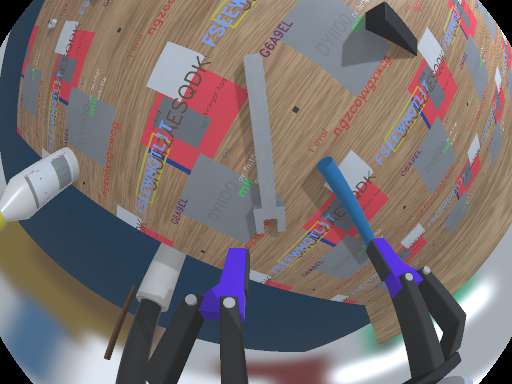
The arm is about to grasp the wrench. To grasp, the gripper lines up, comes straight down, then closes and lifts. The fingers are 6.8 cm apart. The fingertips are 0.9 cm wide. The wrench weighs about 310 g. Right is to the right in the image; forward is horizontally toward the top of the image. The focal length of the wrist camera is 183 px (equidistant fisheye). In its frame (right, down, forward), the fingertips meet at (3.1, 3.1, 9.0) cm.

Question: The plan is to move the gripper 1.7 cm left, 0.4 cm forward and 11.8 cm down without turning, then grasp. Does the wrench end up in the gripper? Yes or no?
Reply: Yes
